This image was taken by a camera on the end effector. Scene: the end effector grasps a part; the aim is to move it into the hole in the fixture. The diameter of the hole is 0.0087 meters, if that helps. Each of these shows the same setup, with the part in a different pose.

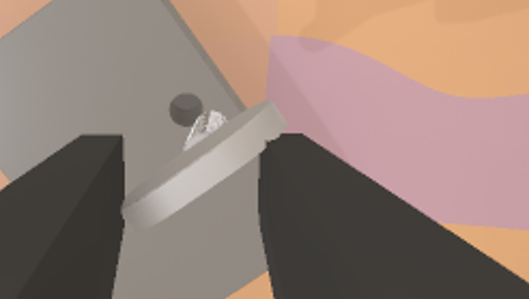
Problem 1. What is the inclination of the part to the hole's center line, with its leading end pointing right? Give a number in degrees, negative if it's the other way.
4.1
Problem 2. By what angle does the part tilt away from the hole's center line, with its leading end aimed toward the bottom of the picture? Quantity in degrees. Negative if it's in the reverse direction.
4.5
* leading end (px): (212, 128)
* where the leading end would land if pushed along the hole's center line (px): (209, 104)
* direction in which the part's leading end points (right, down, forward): [0.08, -0.09, 0.99]
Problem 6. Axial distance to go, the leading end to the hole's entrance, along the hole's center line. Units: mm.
Hard to tell from nearly end-on: about 20 to 41 mm. A look from the side would settle it.

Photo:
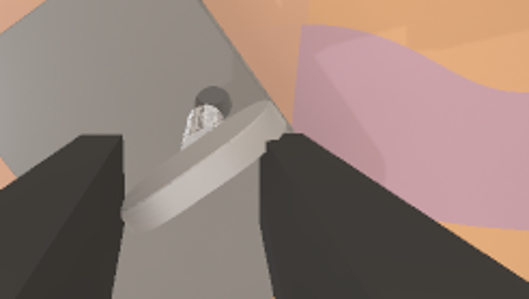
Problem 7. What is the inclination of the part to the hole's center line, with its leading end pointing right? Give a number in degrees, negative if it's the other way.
2.4
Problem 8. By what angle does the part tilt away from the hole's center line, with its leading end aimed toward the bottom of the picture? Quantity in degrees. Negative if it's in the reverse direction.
2.4
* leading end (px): (205, 122)
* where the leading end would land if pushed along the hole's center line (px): (204, 112)
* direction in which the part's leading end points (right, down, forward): [0.05, -0.12, 0.99]
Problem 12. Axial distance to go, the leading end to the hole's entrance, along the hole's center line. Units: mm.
Hard to tell from nearly end-on: about 4 to 24 mm. A look from the side would settle it.

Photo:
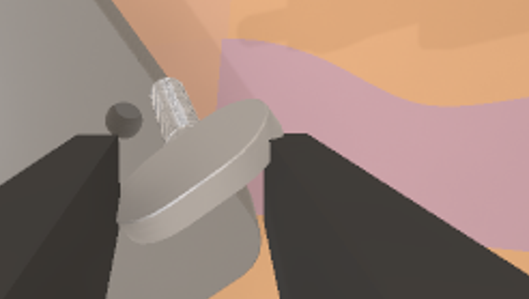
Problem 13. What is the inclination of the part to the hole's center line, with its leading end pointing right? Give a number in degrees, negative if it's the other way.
-7.9
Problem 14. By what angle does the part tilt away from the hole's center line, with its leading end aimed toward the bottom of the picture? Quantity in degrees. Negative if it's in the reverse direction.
-6.9
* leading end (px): (167, 93)
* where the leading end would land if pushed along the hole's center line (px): (168, 85)
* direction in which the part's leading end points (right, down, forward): [-0.13, -0.28, 0.95]
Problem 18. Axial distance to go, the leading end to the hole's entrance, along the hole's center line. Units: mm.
Hard to tell from nearly end-on: about 5 to 24 mm. A look from the side would settle it.

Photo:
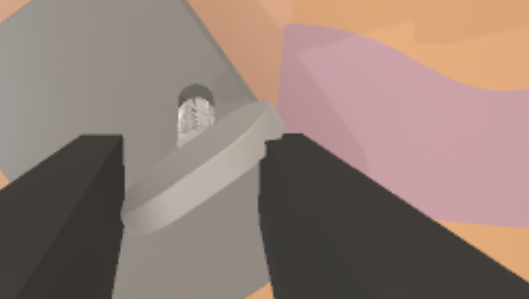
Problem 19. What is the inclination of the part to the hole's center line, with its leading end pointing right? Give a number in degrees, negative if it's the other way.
0.0
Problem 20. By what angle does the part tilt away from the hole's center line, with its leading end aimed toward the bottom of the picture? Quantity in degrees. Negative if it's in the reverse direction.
0.0
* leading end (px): (196, 114)
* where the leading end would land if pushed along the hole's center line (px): (196, 102)
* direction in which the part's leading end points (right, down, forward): [0.01, -0.17, 0.99]
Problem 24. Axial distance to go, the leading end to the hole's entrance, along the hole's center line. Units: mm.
Hard to tell from nearly end-on: about 8 to 28 mm. A look from the side would settle it.

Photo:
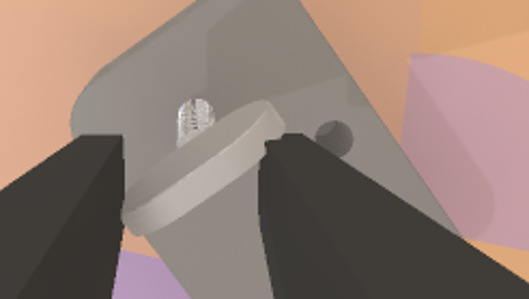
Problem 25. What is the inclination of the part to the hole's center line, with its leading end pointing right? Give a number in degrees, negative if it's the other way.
-0.1
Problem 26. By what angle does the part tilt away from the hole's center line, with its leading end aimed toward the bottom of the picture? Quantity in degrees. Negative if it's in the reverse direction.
0.3
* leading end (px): (196, 115)
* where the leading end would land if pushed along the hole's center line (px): (196, 112)
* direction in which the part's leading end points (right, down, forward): [0.01, -0.16, 0.99]
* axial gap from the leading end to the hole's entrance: 3 mm

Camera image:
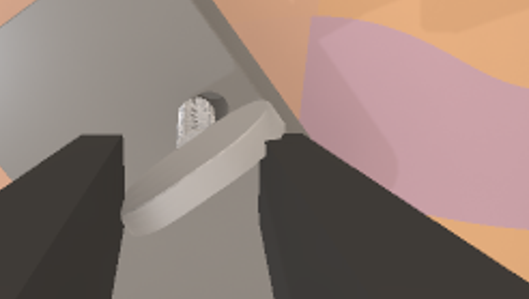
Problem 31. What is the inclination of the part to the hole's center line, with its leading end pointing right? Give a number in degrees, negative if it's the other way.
-2.9
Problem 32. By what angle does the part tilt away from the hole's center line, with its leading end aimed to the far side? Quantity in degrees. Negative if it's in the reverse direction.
7.3
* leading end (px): (196, 114)
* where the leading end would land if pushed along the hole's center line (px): (197, 111)
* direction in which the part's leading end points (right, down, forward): [0.01, -0.17, 0.99]
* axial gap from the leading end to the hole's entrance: 2 mm

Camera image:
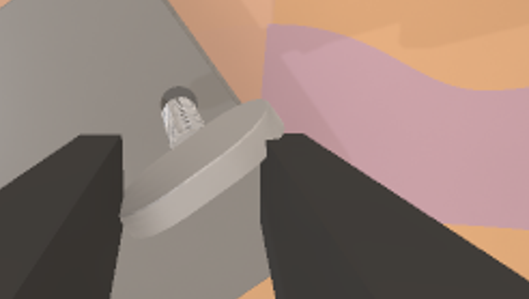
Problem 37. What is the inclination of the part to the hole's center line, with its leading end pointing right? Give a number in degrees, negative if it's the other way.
-2.9
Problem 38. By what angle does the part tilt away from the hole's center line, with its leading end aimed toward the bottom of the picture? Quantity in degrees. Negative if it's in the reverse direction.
-0.1
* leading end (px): (180, 114)
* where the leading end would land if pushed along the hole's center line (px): (179, 105)
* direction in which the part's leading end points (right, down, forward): [-0.08, -0.17, 0.98]
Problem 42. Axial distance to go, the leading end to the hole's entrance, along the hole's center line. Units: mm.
Hard to tell from nearly end-on: about 4 to 24 mm. A look from the side would settle it.

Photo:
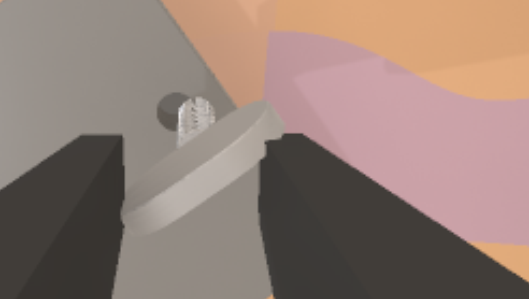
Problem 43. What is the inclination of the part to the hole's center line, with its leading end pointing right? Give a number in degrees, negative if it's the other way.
1.9
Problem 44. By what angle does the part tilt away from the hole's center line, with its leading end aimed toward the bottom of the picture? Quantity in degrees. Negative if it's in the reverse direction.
-2.1
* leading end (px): (196, 114)
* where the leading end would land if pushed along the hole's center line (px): (196, 113)
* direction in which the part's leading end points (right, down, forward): [0.01, -0.17, 0.99]
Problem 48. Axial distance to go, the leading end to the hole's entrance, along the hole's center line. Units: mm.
Hard to tell from nearly end-on: about 0 to 15 mm. A look from the side would settle it.
